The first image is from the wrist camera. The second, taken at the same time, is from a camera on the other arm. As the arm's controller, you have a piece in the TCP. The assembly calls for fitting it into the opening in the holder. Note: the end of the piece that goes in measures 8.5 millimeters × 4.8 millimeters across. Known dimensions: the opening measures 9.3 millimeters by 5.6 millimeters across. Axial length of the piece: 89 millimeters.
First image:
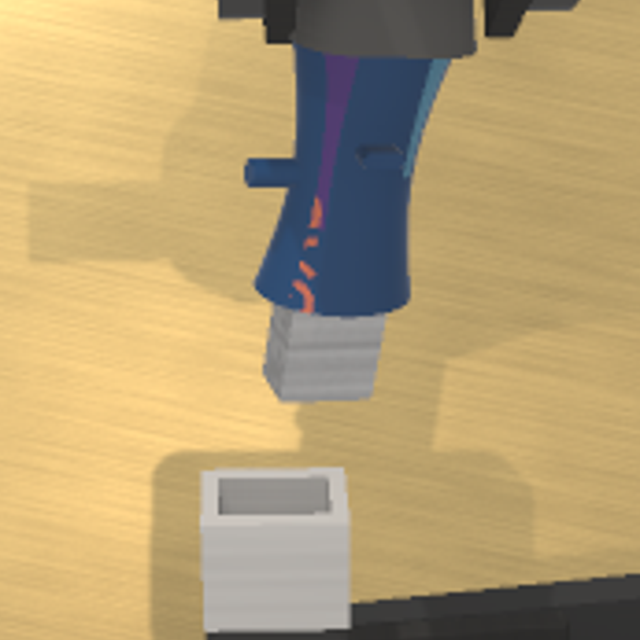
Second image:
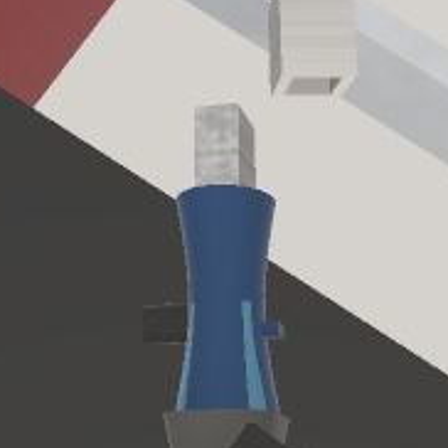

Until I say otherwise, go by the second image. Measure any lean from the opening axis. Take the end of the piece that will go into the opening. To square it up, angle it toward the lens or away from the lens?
Toward the lens
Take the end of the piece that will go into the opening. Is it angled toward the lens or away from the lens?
Away from the lens
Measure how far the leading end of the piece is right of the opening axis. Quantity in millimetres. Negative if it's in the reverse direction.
-10.0
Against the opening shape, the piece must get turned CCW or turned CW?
CW
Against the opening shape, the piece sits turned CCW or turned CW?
CCW
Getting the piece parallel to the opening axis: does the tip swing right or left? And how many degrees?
0°
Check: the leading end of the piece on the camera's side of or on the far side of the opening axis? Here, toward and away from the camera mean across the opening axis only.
camera's side
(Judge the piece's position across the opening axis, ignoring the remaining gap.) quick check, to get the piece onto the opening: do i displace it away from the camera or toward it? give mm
away from the camera, 5.1 mm
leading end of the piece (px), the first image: (316, 388)
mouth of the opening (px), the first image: (274, 496)
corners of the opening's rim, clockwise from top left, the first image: (218, 479), (327, 476), (331, 513), (218, 515)
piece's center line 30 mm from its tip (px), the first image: (370, 64)
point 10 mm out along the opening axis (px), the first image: (272, 393)
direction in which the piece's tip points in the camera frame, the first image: [-0.12, 0.89, 0.44]
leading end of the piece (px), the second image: (225, 117)
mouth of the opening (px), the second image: (312, 86)
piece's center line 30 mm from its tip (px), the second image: (227, 391)
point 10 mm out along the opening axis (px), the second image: (315, 171)
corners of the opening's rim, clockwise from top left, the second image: (293, 77), (342, 77), (330, 94), (283, 95)
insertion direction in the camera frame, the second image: [-0.02, -0.98, 0.20]
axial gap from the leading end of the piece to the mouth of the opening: 4.3 mm
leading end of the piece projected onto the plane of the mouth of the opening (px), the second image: (224, 79)
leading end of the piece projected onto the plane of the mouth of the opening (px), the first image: (316, 430)
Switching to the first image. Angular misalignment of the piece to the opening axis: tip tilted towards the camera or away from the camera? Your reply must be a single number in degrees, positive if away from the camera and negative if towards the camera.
-1
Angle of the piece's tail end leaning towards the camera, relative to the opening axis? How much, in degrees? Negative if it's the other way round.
-1
